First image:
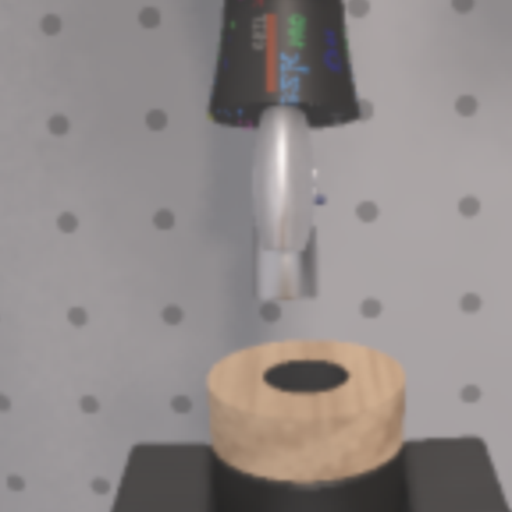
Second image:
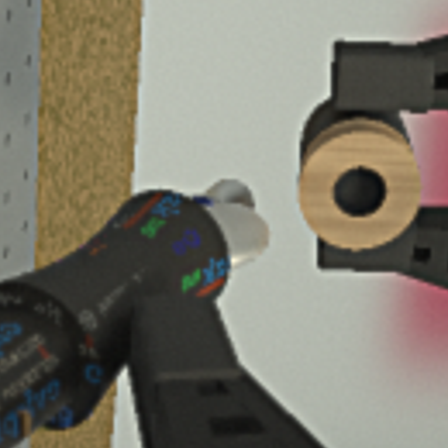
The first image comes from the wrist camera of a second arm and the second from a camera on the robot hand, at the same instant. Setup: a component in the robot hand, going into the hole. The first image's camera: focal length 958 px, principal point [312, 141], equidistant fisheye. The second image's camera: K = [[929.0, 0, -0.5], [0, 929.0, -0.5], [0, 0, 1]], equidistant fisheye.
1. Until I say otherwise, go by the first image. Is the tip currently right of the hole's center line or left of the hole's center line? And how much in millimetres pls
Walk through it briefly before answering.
Tip at [285, 299], hole at [306, 375]
Gap along the axis ≈ 1.3 mm
Pushed straight in, it lands at [285, 309]
Its miss has a component of 18.9 px left
Scale that way ≈ 9.2 px/mm
Offset = 18.9 / 9.2 = 2.1 mm
Answer: left, 2.1 mm
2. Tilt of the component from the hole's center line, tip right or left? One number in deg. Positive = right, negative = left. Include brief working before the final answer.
Tip at [285, 299]
30 mm back along its center line: [283, 53]
If it were straight, that would be at [279, 45]
The difference has a component of 3.9 px right
At about 8.52 px/mm, that's 3.9 / 8.52 = 0.5 mm
Its tail end leans asin(0.5 / 30) = 1° that way, so its tip points left
Answer: -1
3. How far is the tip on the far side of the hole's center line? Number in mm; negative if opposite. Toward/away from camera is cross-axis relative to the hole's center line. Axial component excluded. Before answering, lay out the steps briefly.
The first image: tip at [285, 299], hole at [306, 375]
The second image: tip at [232, 201], hole at [359, 192]
Let g be the gap along the axis, d the offset away from the first image's camera, and s the offset to the right in the first image
s ≈ -2.1 mm
In the first image it looks 9.2 mm out along the axis: 0.92 g + 0.4 d = 9.2
In the second image it looks -19.9 mm across the axis (right is positive): -0.98 d + 0.2 s = -19.9
Solving: g = 1.4 mm, d = 19.9 mm
Answer: 19.9
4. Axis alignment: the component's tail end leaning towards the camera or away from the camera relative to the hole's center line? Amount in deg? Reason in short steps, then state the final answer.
If it were straight, the component would be seen about 71° from end-on
It's seen about 90° from end-on
Its tail end leans 90 - 71 = 19° away from the camera, so its tip points towards the camera
Answer: away, 19°
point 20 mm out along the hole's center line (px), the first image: [302, 179]
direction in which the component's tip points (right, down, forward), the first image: [0.01, 0.99, -0.16]
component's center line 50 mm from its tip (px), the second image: [52, 341]
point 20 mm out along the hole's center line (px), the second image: [365, 247]
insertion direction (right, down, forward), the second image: [0.32, -0.18, 0.93]
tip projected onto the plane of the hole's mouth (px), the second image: [233, 197]
